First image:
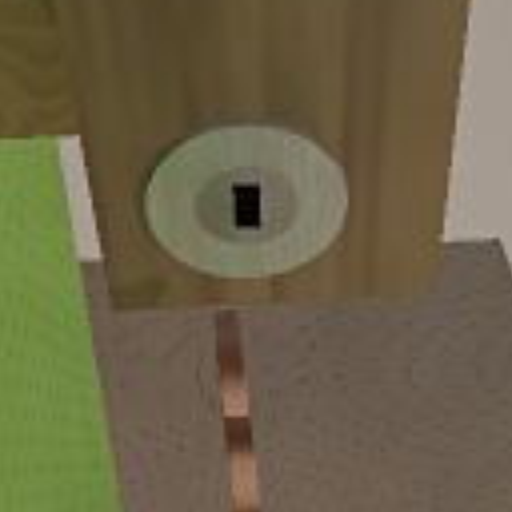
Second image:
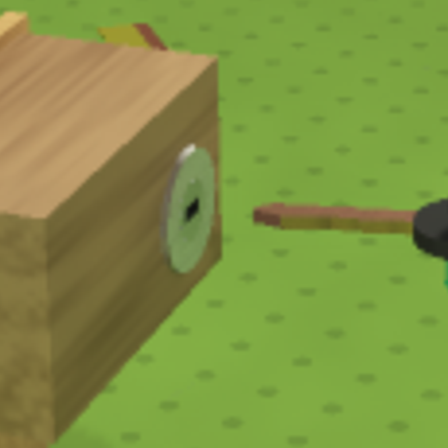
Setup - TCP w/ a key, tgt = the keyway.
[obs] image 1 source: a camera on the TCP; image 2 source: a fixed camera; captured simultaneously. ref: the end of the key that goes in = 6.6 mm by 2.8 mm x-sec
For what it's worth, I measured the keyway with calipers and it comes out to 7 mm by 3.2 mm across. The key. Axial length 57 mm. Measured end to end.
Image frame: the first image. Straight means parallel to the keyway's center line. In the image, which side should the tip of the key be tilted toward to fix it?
Right
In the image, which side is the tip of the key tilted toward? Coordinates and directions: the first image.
Left
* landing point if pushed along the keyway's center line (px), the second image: [209, 208]
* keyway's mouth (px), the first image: [247, 206]
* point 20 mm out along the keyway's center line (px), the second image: [289, 225]
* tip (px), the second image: [254, 214]
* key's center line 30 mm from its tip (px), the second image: [405, 223]
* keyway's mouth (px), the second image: [192, 210]
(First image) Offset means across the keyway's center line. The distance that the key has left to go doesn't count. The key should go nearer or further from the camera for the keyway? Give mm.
Nearer, 9.2 mm.
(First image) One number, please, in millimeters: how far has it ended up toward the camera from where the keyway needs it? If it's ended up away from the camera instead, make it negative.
-9.2 mm
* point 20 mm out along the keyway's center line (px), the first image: [254, 327]
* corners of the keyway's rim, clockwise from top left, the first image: [232, 185], [259, 183], [261, 227], [235, 228]
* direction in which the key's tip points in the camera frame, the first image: [-0.12, -0.79, 0.61]
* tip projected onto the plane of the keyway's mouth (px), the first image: [222, 262]
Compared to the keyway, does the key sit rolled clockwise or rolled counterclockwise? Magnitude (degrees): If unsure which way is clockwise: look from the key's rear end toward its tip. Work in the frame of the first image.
clockwise, 1.9°
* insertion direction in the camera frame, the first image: [-0.07, -0.74, 0.67]
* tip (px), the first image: [224, 315]
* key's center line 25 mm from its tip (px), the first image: [244, 494]
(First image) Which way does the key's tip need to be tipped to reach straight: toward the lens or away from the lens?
Away from the lens, by 4.7°.
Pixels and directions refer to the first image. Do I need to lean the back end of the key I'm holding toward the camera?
Yes.
